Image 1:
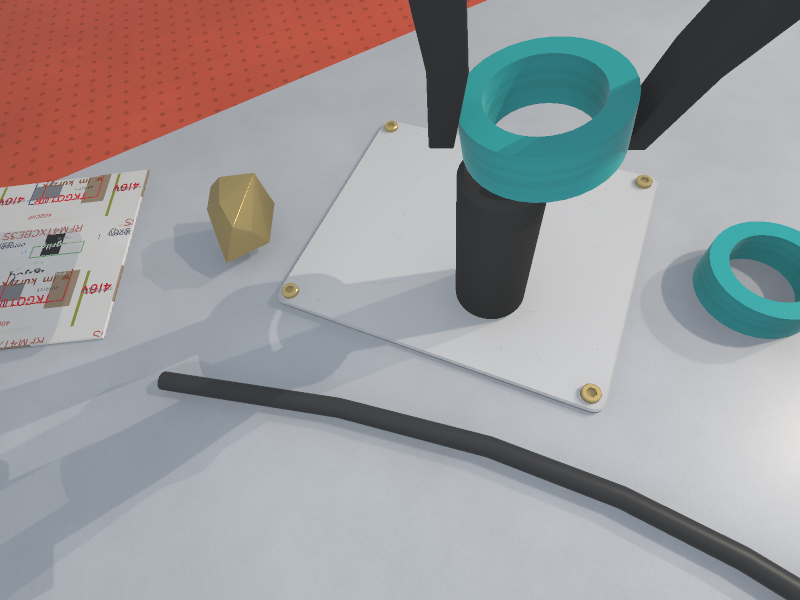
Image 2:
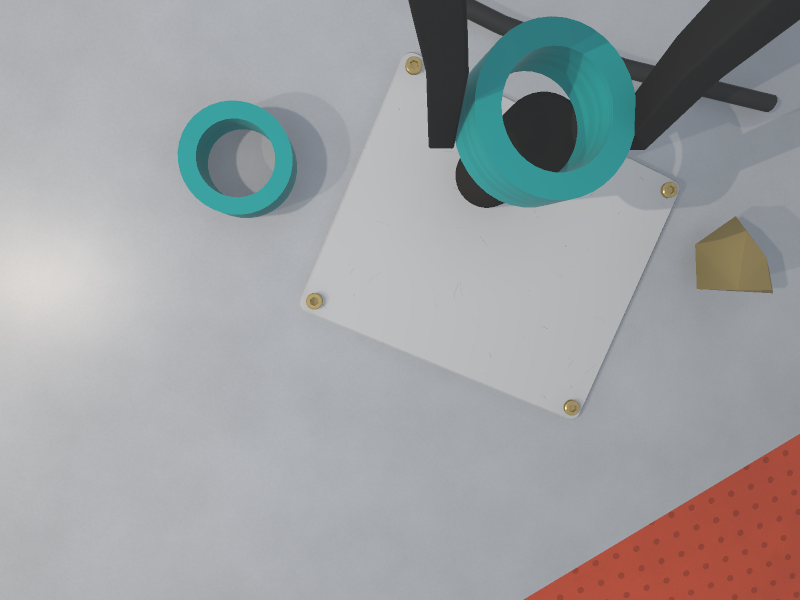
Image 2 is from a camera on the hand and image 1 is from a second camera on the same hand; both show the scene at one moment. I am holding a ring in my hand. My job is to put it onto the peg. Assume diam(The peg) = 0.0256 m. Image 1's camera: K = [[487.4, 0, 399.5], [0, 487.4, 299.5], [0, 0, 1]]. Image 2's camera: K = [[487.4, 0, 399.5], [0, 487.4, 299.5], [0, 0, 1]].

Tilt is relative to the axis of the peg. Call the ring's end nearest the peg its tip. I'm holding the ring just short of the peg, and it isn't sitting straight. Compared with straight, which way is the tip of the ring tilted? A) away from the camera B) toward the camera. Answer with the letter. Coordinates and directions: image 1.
A
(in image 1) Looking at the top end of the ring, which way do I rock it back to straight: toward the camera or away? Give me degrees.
Away from the camera, 2°
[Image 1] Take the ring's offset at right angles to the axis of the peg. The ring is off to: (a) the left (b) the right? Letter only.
b
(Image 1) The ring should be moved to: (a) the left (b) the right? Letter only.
a
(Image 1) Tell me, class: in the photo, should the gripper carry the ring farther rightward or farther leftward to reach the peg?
It should carry it farther leftward.
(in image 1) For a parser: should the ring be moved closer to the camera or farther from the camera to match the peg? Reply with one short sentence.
It should be moved closer to the camera.
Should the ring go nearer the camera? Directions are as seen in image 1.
Yes
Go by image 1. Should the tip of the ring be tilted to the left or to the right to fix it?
The tip should be tilted to the left.
